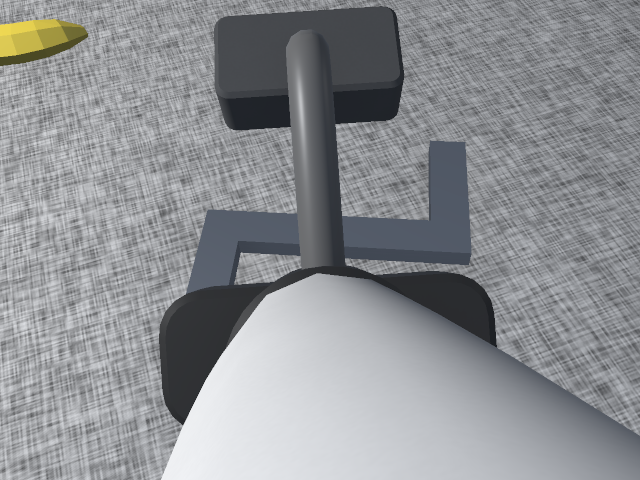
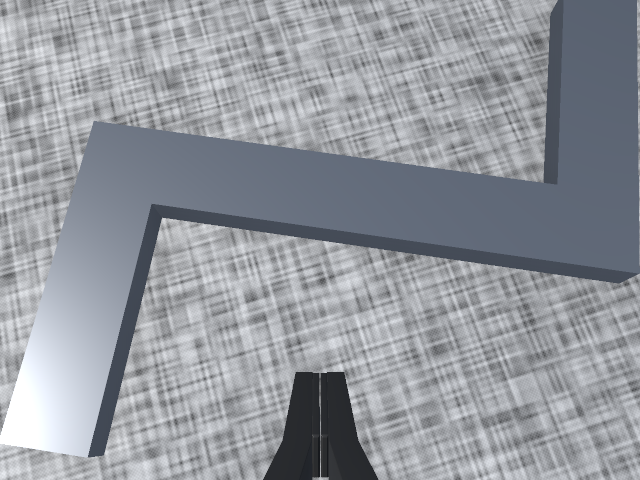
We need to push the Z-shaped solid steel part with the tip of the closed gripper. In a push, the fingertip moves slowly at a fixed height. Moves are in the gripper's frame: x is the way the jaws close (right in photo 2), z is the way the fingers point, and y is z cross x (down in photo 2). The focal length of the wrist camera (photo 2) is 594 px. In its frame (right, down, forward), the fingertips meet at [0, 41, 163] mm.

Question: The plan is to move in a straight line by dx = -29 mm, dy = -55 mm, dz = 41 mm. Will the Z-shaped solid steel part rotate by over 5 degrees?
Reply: Yes

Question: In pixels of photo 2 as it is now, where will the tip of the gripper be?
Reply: [226, 163]
